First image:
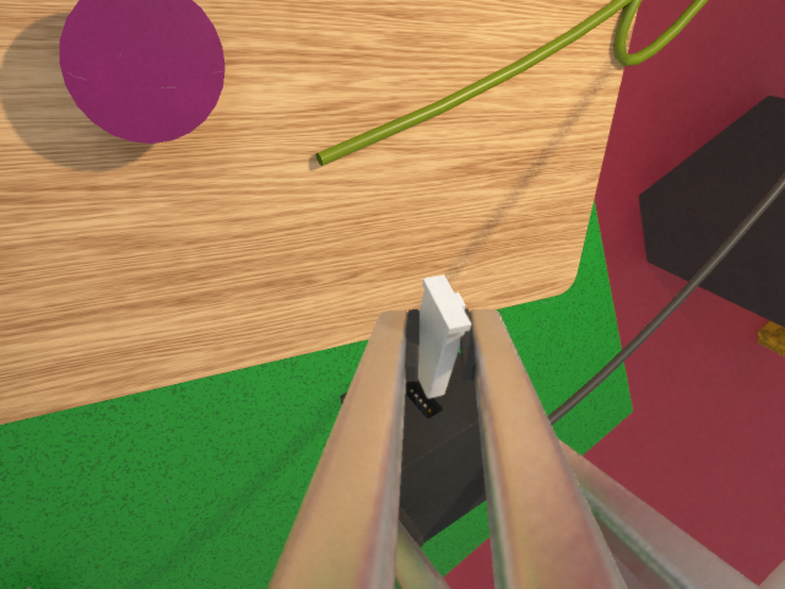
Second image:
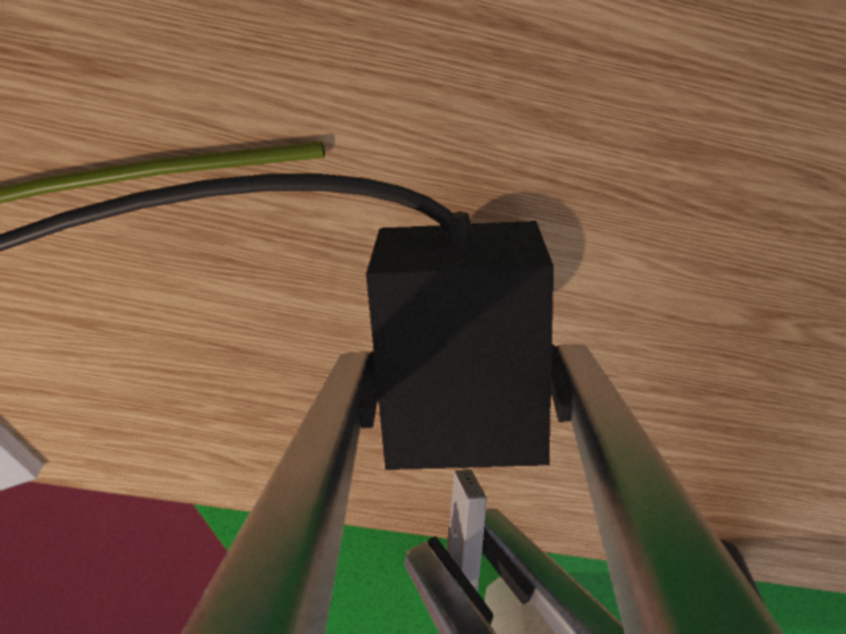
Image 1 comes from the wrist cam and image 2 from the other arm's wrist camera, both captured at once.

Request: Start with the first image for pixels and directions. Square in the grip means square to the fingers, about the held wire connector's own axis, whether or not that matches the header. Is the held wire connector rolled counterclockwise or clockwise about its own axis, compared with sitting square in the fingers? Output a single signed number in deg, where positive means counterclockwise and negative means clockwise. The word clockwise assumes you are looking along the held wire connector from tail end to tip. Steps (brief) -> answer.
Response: Across its tip, its midline runs from (417, 377) to (434, 373)
Square in the fingers, that would run from (416, 374) to (435, 376)
So it's rolled about 22° counterclockwise
=> 22
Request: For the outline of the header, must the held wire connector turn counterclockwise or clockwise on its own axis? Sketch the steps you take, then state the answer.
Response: Across its tip, its midline runs from (417, 377) to (434, 373)
Matched to the header, that would run from (418, 379) to (433, 371)
So it's rolled about 13° clockwise
=> counterclockwise
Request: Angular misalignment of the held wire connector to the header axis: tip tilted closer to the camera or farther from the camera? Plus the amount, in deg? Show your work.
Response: Tip at (425, 375)
20 mm back along its center line: (440, 323)
If it were straight, that would be at (423, 318)
The difference has a component of 4.5 px closer to the camera
At about 3.27 px/mm, that's 4.5 / 3.27 = 1.4 mm
Its tail end leans asin(1.4 / 20) = 4° that way, so its tip points farther from the camera
=> farther, 4°
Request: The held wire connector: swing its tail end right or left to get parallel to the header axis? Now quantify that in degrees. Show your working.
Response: Tip at (425, 375)
20 mm back along its center line: (440, 323)
If it were straight, that would be at (423, 318)
The difference has a component of 16.9 px right
At about 4.53 px/mm, that's 16.9 / 4.53 = 3.7 mm
Its tail end leans asin(3.7 / 20) = 11° that way, so its tip points left
=> left, 11°
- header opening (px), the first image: (420, 396)
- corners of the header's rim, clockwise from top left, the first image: (397, 384), (413, 375), (444, 409), (427, 419)
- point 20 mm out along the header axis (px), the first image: (417, 345)
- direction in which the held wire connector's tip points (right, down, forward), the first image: [-0.13, 0.67, 0.73]
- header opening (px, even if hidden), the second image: (466, 428)
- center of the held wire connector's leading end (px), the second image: (470, 482)
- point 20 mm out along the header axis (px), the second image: (469, 498)
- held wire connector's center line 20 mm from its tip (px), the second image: (463, 557)
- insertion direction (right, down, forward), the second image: [-0.05, -0.91, -0.42]
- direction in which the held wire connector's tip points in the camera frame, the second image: [0.07, -0.96, -0.27]
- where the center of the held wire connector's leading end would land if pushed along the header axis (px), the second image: (468, 437)
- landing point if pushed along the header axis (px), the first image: (427, 406)
